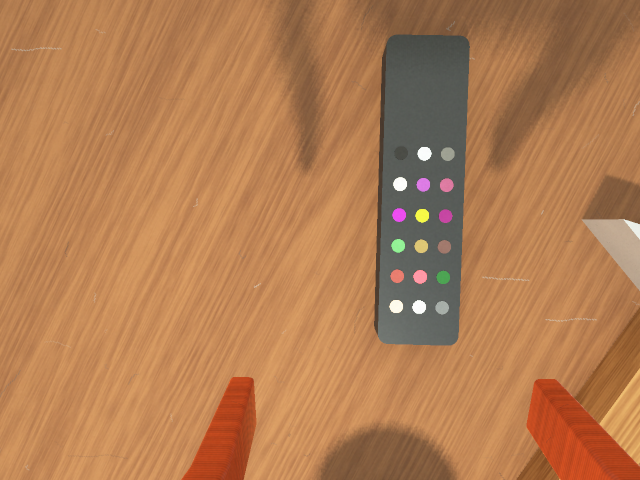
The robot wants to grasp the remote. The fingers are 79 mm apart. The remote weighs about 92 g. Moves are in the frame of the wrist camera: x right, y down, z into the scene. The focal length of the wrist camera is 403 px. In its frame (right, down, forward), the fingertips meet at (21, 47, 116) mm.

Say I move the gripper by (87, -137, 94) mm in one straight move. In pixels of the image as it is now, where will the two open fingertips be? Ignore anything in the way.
(450, 68) and (603, 67)

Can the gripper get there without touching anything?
No
